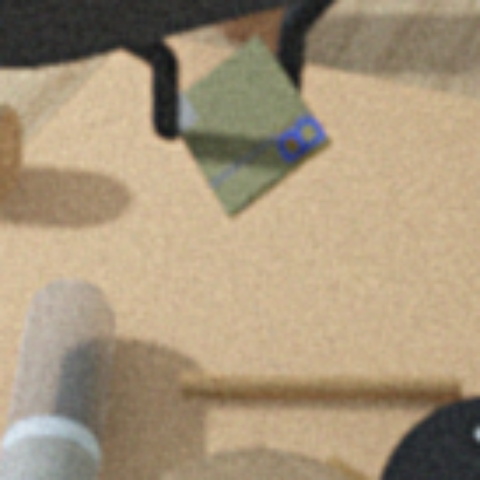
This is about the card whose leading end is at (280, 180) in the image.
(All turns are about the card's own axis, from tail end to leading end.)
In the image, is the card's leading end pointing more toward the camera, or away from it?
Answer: toward
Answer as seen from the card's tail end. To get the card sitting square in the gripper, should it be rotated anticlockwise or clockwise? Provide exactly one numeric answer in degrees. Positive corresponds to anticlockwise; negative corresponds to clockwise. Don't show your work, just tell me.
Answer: +32
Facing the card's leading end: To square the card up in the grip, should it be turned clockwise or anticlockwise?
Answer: clockwise
